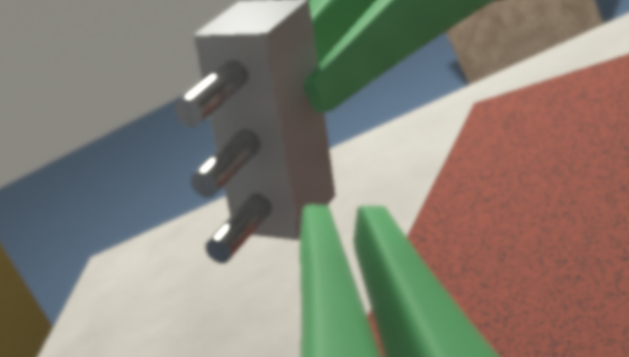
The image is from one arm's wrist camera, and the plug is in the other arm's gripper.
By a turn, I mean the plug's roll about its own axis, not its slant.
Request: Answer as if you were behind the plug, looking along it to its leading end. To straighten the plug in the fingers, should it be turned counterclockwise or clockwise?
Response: Clockwise
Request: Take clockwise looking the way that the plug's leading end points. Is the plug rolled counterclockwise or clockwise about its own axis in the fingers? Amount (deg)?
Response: Counterclockwise, 19 degrees
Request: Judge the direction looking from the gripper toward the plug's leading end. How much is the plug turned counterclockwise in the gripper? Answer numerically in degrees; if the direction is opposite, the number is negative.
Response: 19
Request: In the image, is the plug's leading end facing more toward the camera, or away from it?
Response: Toward
